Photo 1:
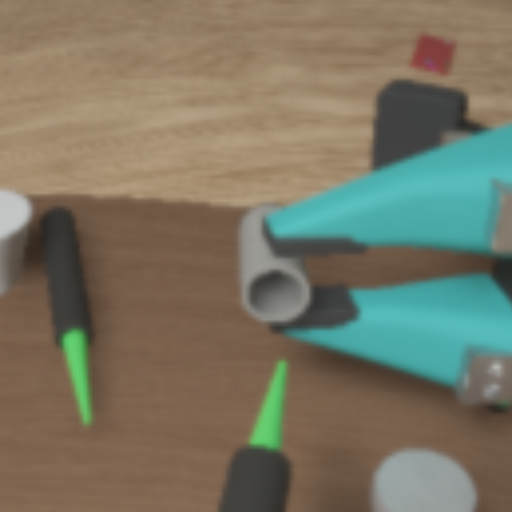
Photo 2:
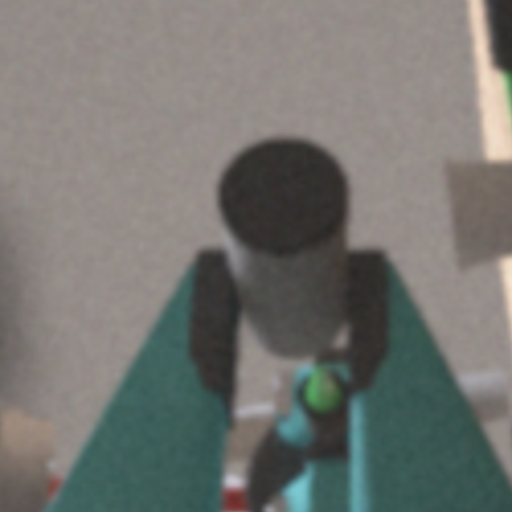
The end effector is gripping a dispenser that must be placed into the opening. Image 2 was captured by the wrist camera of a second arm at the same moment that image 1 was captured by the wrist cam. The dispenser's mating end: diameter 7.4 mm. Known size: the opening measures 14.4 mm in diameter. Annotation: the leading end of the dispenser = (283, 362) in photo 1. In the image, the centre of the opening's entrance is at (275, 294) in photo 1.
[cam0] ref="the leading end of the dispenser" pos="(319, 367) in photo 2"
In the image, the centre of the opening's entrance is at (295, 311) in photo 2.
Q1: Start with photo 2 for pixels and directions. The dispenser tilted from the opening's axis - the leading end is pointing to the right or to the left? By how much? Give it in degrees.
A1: 1° left

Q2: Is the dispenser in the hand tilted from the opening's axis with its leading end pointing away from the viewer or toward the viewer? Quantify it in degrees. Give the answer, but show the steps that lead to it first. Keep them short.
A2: Leading end at (319, 367)
50 mm back along its center line: (324, 400)
If it were straight, that would be at (322, 432)
The difference has a component of 31.0 px away from the viewer
At about 3.86 px/mm, that's 31.0 / 3.86 = 8.0 mm
Its tail end leans asin(8.0 / 50) = 9° that way, so its leading end points toward the viewer
Final answer: 9° toward

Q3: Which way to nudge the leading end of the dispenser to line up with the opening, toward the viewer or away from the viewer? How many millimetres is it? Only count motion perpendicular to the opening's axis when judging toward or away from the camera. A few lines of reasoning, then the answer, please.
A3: Photo 2: leading end at (319, 367), opening at (295, 311)
Photo 1: leading end at (283, 362), opening at (275, 294)
Let g be the gap along the axis, d the offset away from photo 2's camera, and s the offset to the right in photo 2
s ≈ 3.5 mm
In photo 2 it looks 11.4 mm out along the axis: 0.38 g - 0.92 d + 0.03 s = 11.4
In photo 1 it looks 16.5 mm out along the axis: 0.49 g - 0.16 d + 0.86 s = 16.5
Solving: g = 27.2 mm, d = -1.0 mm
Final answer: 1.0 mm away
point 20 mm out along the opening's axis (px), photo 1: (279, 334)
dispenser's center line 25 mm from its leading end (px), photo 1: (269, 426)
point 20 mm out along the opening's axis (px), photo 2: (299, 352)
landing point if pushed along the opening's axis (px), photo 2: (316, 315)
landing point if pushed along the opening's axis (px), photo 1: (278, 306)
